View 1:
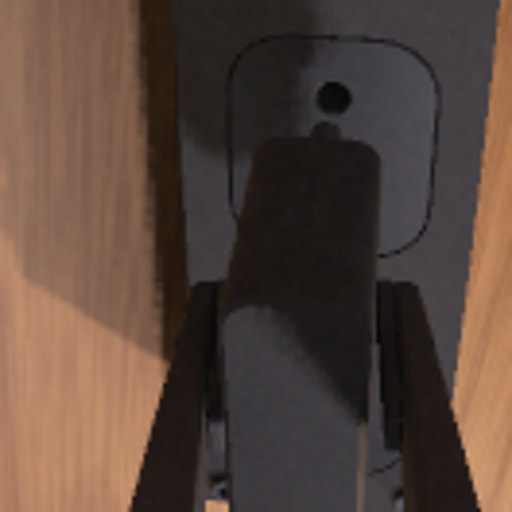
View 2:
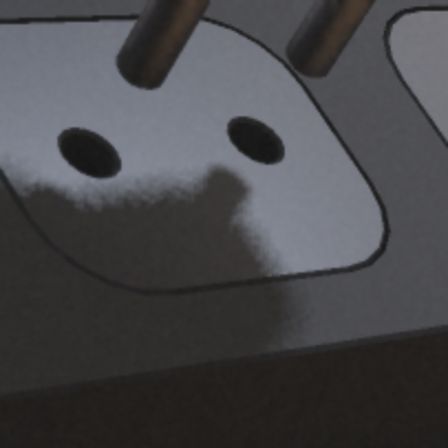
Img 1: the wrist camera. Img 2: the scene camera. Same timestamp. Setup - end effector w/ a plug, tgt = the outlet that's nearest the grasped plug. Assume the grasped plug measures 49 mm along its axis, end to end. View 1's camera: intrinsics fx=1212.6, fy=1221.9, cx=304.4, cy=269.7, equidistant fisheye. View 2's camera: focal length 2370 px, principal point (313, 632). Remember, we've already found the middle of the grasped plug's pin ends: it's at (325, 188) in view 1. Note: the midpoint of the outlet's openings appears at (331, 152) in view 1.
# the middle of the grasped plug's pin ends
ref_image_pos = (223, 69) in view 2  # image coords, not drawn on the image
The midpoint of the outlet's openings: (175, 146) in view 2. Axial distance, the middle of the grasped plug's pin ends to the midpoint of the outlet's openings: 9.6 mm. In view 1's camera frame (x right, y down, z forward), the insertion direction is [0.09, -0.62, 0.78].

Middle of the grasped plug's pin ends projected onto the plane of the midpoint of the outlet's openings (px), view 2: (175, 147)
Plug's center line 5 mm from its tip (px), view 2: (249, 26)

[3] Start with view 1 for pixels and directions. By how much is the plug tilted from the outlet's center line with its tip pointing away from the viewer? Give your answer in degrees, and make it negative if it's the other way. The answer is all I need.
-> 0
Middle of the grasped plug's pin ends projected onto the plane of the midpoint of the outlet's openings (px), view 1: (330, 152)
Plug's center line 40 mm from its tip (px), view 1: (300, 379)

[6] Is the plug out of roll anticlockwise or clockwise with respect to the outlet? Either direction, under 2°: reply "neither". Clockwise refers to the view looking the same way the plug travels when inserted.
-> neither
